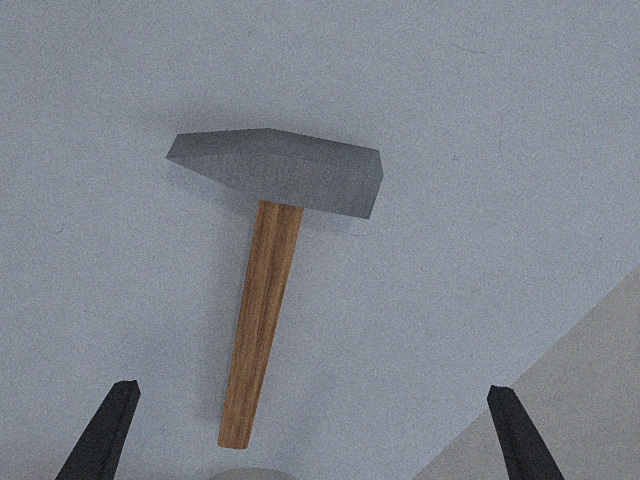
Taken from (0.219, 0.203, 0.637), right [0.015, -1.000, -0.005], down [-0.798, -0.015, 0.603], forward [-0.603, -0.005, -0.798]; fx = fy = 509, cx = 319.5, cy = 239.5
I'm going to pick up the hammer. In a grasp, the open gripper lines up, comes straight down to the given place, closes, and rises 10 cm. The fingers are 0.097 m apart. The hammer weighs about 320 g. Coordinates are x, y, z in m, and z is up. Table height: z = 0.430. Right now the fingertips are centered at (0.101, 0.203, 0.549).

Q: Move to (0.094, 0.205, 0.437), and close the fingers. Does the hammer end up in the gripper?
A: Yes

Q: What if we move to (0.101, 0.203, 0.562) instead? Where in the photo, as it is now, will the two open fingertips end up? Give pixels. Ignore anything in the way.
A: (124, 428) and (501, 433)

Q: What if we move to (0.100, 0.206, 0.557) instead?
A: (121, 413) and (484, 418)

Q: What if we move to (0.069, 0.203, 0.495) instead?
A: (193, 322) and (436, 326)

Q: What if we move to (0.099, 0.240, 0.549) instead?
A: (6, 388) and (354, 393)

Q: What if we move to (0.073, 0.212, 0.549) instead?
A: (128, 442) and (441, 446)

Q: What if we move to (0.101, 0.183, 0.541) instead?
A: (216, 365) and (550, 370)

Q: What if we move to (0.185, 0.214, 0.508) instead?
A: (73, 27) and (475, 34)
